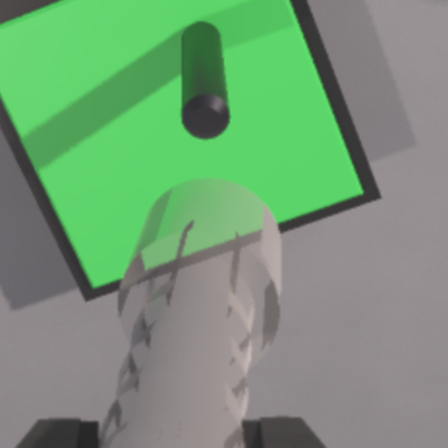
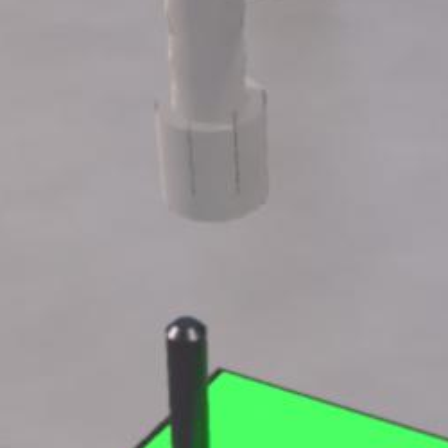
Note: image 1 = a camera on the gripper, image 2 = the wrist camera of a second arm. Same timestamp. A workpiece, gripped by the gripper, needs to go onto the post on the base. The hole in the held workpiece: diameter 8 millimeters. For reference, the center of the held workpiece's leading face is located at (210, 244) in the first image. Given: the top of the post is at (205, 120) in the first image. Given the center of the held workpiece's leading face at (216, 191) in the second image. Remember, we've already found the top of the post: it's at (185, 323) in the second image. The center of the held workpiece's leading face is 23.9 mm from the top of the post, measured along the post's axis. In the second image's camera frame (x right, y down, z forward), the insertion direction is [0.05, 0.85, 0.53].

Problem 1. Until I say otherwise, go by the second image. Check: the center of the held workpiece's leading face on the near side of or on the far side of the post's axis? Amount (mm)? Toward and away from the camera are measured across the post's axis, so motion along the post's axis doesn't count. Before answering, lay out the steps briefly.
The second image: leading end at (216, 191), post at (185, 323)
The first image: leading end at (210, 244), post at (205, 120)
Let g be the gap along the axis, d the offset away from the second image's camera, and s the offset to the right in the second image
s ≈ 6.1 mm
In the second image it looks 22.7 mm out along the axis: 0.85 g + 0.53 d - 0.01 s = 22.7
In the first image it looks -0.3 mm across the axis (right is positive): 0.77 d - 0.64 s = -0.3
Solving: g = 23.9 mm, d = 4.7 mm
Final answer: 4.7 mm to the far side
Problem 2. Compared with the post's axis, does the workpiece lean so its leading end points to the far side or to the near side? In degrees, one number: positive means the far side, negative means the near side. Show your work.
If it were straight, the workpiece would be seen about 63° from end-on
It's seen about 55° from end-on
Its rear end leans 63 - 55 = 8° to the near side, so its leading end points to the far side
Final answer: 8
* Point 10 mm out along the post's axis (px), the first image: (207, 147)
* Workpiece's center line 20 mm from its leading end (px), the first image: (196, 314)
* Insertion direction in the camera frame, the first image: [0.01, -0.30, 0.96]
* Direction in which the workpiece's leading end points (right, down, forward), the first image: [0.12, -0.18, 0.98]
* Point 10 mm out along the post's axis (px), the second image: (184, 274)
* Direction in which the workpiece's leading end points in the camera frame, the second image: [0.08, 0.76, 0.65]
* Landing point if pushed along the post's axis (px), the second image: (218, 308)
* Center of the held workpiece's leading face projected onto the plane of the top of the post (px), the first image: (206, 166)
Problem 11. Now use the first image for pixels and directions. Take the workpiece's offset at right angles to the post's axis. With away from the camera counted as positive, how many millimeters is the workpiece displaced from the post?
7.6 mm
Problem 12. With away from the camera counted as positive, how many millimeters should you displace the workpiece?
-7.6 mm
